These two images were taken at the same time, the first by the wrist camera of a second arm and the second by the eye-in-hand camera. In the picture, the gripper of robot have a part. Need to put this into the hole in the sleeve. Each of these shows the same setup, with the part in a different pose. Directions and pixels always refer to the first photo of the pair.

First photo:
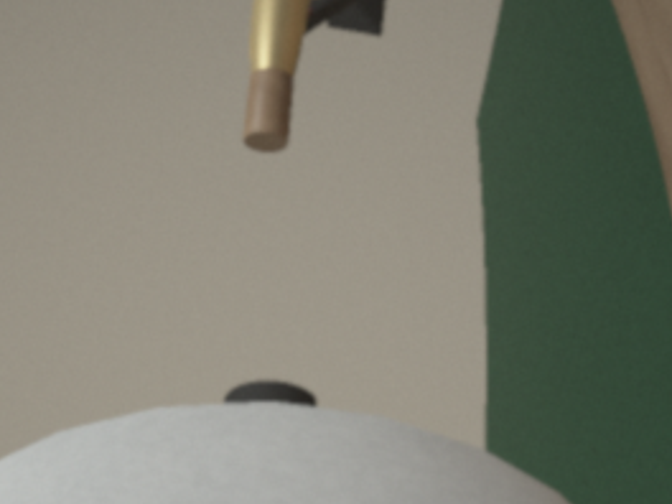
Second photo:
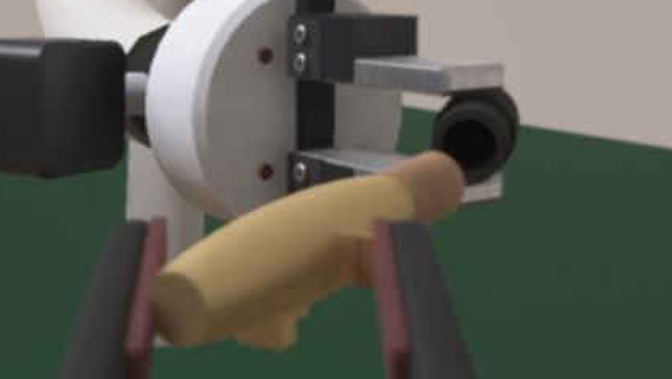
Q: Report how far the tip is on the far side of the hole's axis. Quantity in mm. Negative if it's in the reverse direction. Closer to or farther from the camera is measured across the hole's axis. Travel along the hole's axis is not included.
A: -0.6
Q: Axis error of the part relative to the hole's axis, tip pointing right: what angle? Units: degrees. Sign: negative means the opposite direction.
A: -2.0
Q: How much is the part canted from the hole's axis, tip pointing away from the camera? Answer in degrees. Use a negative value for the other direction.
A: 18.4
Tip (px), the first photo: (265, 142)

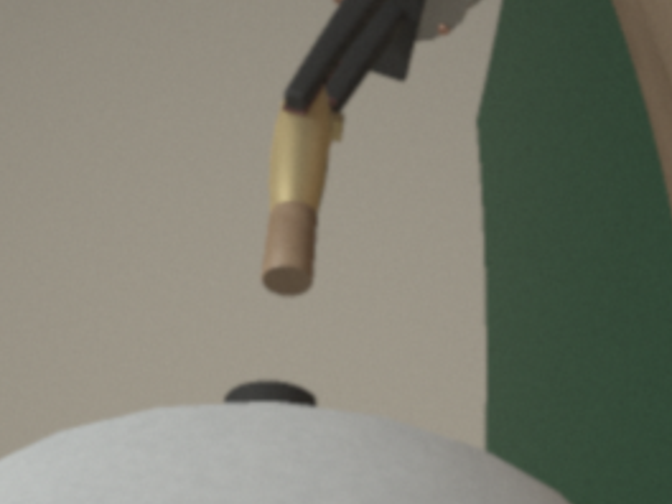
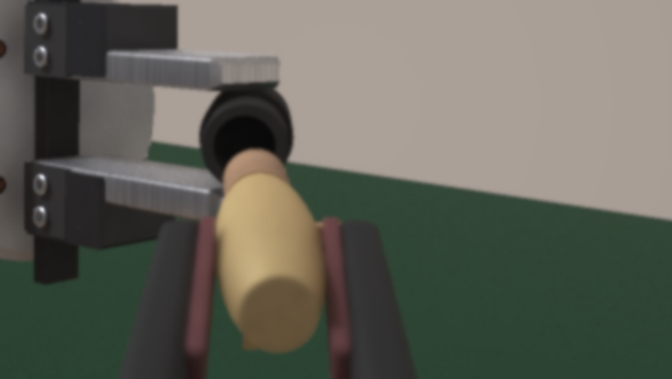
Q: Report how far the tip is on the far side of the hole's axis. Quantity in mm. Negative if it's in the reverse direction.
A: 2.7
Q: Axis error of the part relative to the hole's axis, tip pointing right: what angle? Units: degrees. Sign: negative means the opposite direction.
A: -3.2
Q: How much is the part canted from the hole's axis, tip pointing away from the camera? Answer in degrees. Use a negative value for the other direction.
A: -3.0
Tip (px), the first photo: (286, 281)

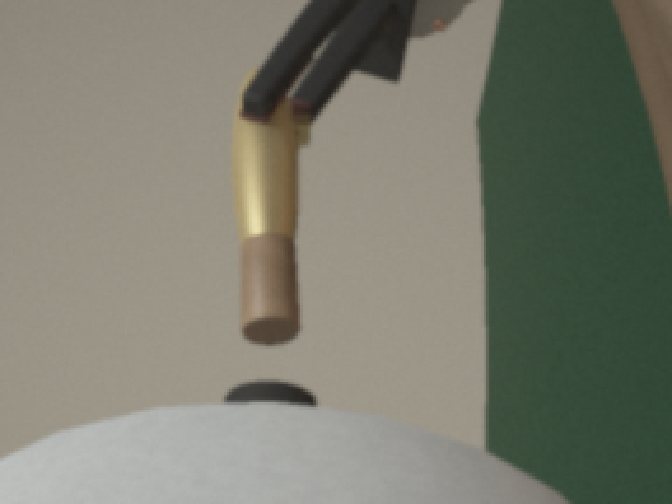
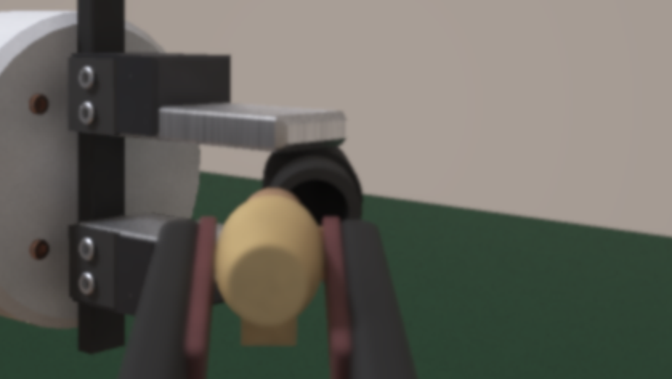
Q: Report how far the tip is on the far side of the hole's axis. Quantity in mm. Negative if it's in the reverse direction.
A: -8.1
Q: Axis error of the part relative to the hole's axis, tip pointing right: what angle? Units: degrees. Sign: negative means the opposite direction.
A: 3.7
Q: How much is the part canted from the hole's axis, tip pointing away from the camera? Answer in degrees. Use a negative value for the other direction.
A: 0.4
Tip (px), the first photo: (270, 331)

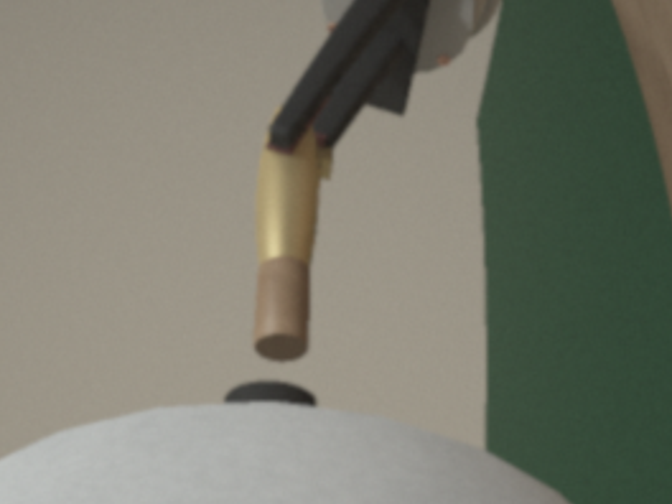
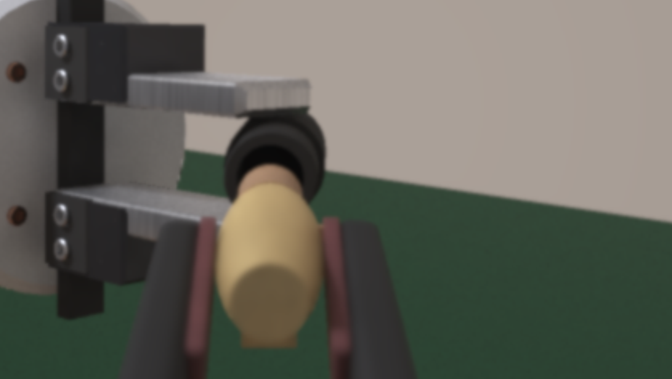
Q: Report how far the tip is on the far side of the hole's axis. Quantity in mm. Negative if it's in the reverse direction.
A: 0.7
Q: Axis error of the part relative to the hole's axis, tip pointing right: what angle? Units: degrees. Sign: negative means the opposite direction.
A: -0.5
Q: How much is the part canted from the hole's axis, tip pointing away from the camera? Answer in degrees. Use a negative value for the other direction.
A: -2.9
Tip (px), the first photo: (281, 348)

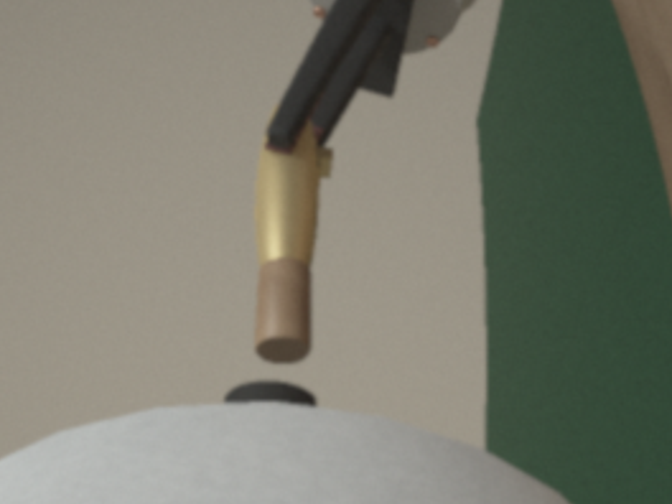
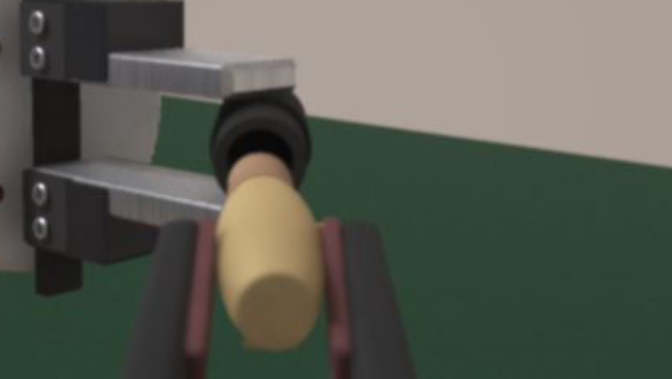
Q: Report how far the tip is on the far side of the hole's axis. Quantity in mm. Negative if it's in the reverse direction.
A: 0.2
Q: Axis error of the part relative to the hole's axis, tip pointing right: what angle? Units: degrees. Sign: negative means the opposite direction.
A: 0.1
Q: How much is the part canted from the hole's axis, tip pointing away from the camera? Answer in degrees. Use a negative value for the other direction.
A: -2.0
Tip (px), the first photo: (282, 351)

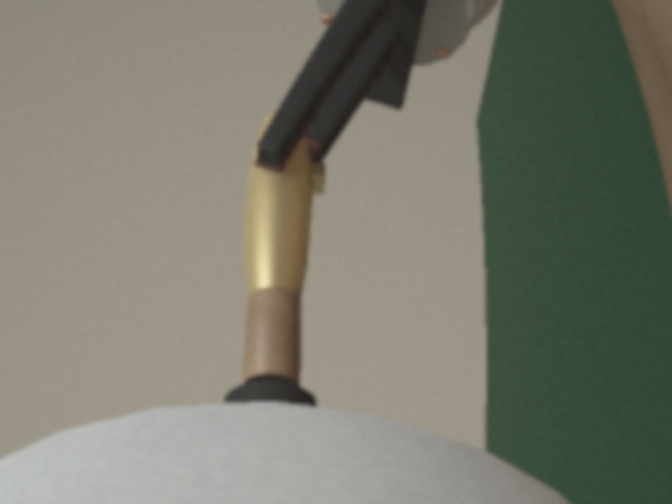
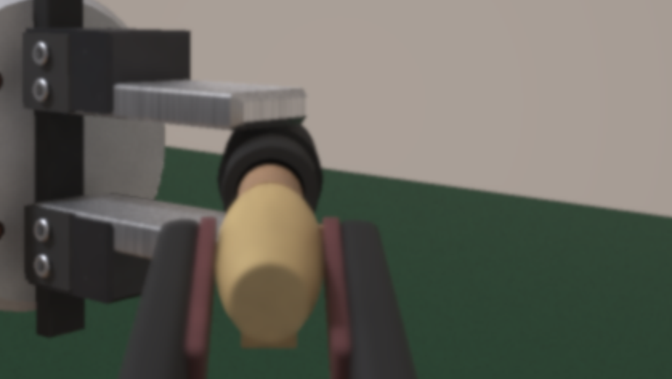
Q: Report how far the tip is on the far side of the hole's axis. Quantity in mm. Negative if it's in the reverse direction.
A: 0.0
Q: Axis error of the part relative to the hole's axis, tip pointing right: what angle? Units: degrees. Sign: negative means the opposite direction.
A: 0.0
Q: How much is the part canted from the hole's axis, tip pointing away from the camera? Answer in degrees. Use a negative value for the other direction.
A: 0.0
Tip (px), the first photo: (271, 386)
